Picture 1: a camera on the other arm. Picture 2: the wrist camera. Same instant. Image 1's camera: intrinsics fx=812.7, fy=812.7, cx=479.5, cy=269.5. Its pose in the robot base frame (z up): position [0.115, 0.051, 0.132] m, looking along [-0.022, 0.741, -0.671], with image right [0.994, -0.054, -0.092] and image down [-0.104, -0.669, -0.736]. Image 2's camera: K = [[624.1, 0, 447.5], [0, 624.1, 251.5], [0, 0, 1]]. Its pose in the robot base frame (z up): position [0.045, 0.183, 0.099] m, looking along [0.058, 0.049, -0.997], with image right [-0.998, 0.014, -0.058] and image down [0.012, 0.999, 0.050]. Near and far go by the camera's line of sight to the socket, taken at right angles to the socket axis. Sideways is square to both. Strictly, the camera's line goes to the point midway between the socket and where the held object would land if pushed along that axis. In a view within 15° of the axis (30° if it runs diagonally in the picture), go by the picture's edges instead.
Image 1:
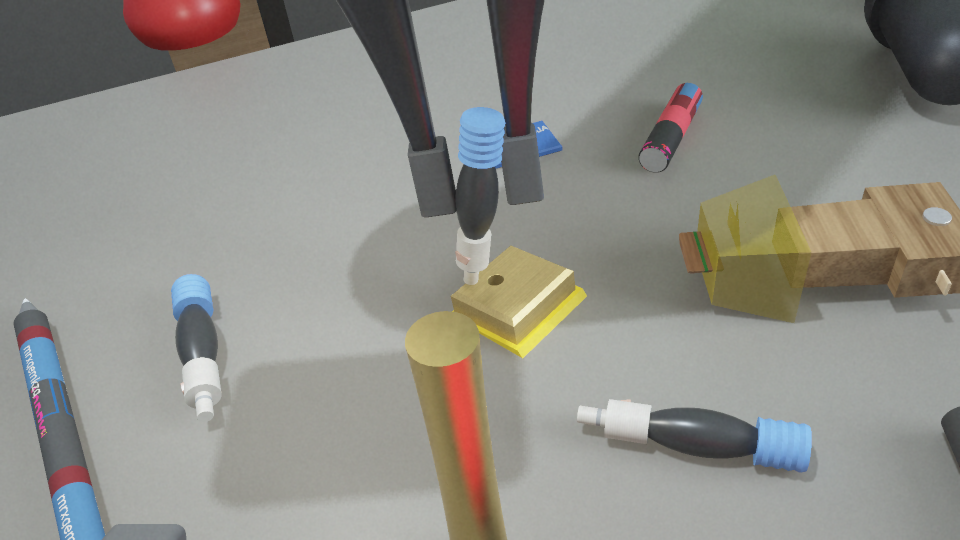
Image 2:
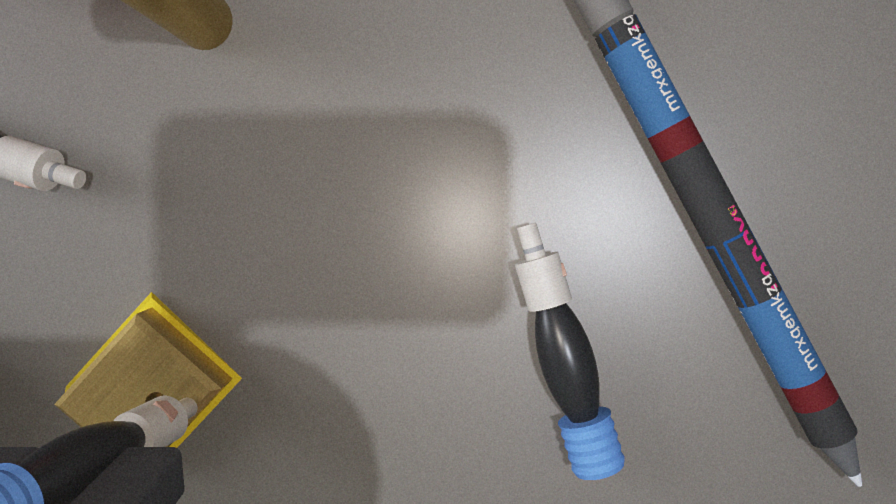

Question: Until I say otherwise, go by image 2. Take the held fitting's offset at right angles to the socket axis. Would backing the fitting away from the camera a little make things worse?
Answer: No
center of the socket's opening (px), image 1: (495, 279)
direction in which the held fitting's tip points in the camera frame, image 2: [0.21, -0.08, 0.97]
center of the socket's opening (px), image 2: (156, 403)
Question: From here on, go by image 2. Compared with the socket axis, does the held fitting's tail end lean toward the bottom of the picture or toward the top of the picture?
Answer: up
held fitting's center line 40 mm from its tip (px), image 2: (20, 496)
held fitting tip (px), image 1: (470, 280)
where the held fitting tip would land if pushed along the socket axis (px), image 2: (190, 406)
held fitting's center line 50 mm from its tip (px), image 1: (482, 126)
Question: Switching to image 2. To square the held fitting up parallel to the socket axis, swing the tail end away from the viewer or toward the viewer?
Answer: toward
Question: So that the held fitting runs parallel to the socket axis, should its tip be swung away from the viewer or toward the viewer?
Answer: away
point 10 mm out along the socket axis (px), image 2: (132, 421)
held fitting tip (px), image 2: (188, 407)
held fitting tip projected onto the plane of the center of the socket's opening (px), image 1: (471, 282)
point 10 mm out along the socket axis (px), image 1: (490, 252)
